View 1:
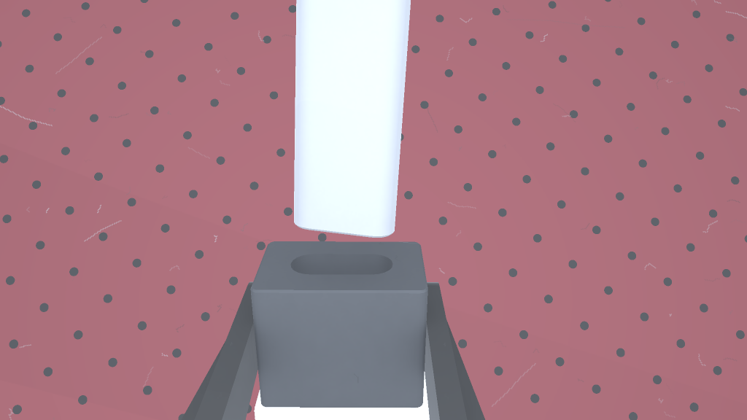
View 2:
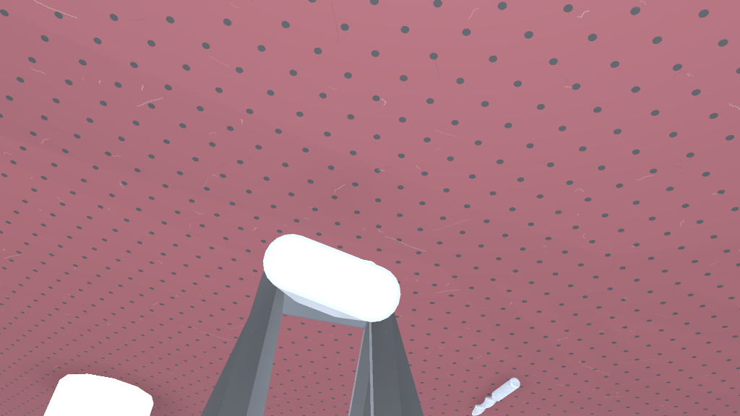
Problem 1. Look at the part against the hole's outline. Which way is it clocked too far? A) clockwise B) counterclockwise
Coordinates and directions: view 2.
A
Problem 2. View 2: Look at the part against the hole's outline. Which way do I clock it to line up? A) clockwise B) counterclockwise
B
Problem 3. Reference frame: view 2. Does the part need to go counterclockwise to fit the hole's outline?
Yes
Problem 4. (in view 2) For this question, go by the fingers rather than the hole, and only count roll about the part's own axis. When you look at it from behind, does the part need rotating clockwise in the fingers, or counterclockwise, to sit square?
counterclockwise
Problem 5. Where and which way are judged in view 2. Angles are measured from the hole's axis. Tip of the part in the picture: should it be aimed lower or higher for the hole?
higher
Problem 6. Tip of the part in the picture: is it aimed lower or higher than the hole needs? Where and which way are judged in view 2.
lower
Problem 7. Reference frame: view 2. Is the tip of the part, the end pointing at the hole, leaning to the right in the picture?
No
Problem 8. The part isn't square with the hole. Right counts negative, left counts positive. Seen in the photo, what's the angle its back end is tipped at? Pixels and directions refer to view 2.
-4°
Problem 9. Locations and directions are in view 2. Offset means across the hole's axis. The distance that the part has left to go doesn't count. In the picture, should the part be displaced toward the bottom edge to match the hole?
No
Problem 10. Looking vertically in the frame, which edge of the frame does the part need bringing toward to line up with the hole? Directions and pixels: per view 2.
The top edge
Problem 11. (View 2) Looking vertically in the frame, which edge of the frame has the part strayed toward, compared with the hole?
The bottom edge
